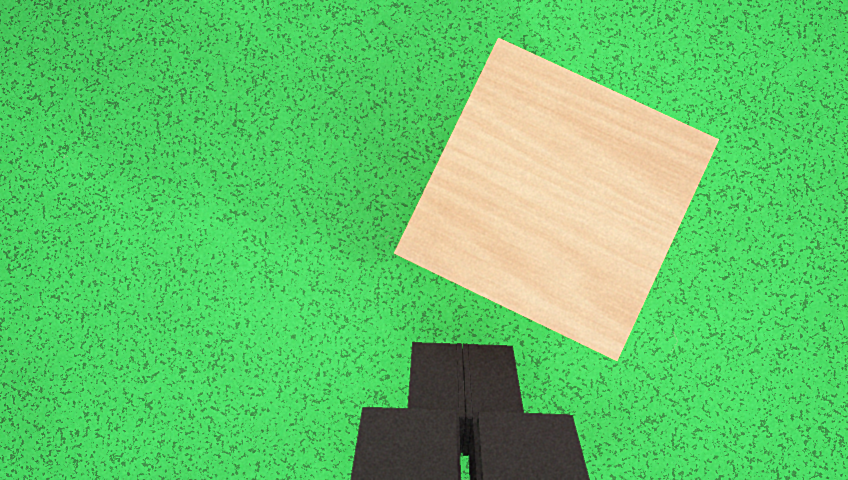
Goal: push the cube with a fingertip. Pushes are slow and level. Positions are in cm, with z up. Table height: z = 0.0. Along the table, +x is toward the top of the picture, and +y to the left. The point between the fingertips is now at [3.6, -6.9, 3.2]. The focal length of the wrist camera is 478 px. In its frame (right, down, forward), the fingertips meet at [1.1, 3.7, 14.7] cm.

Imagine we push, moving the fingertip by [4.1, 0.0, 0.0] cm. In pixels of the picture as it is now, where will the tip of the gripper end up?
[461, 227]

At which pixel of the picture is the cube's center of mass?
[531, 210]

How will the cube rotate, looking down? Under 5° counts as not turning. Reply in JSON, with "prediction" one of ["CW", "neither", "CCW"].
{"prediction": "CW"}

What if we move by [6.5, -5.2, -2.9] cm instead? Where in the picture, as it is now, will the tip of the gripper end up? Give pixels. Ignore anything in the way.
[595, 169]

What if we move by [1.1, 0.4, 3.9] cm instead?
[455, 349]

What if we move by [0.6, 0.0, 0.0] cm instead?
[460, 343]

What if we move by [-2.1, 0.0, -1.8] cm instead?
[457, 411]
